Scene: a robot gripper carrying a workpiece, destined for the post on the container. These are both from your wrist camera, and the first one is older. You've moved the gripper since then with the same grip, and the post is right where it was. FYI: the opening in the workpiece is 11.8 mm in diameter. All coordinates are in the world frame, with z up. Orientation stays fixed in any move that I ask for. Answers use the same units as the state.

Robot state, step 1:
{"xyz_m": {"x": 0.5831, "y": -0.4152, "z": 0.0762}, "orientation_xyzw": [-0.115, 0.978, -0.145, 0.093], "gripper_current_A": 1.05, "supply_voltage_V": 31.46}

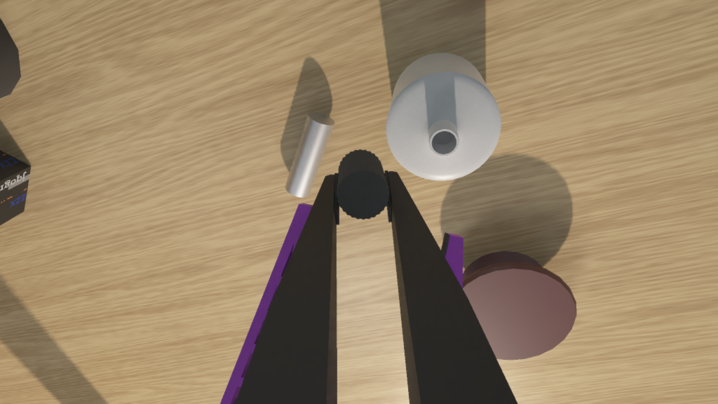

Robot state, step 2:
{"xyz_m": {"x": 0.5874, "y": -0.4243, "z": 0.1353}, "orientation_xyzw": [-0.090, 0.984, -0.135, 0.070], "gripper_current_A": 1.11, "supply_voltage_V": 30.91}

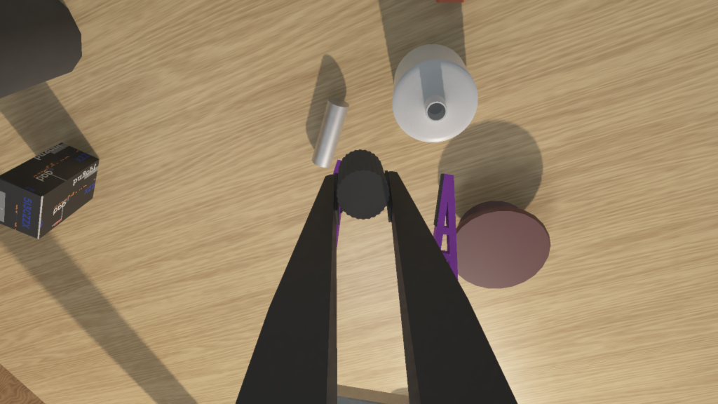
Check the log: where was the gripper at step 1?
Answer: {"x": 0.5831, "y": -0.4152, "z": 0.0762}
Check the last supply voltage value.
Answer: 30.91 V
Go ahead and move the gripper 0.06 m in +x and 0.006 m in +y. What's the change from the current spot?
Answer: {"x": 0.0600, "y": 0.0060, "z": 0.0000}
